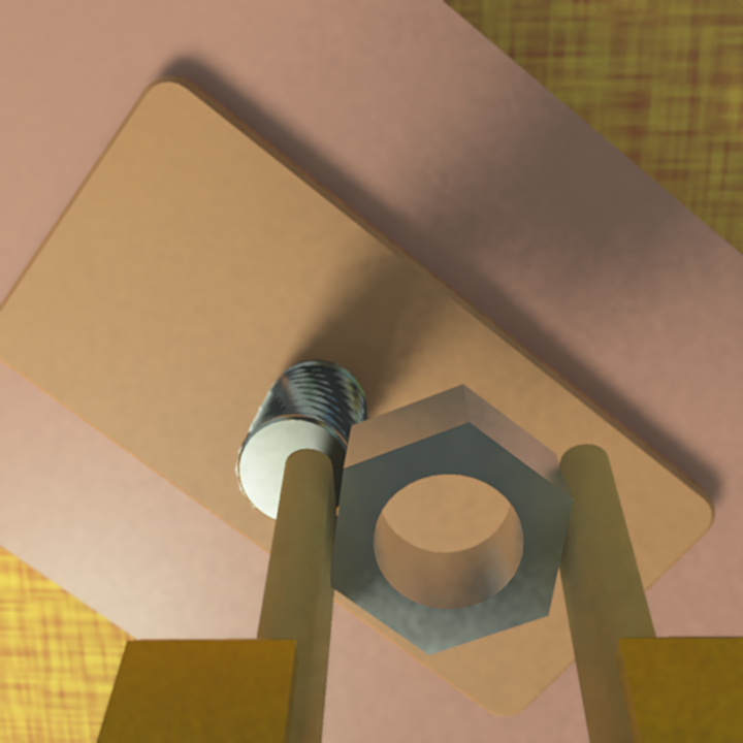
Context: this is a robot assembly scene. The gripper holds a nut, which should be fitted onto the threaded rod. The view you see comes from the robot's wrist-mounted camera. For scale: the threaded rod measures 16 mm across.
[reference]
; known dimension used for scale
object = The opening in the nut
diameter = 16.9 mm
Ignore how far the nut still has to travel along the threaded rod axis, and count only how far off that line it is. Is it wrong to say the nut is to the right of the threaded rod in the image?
No
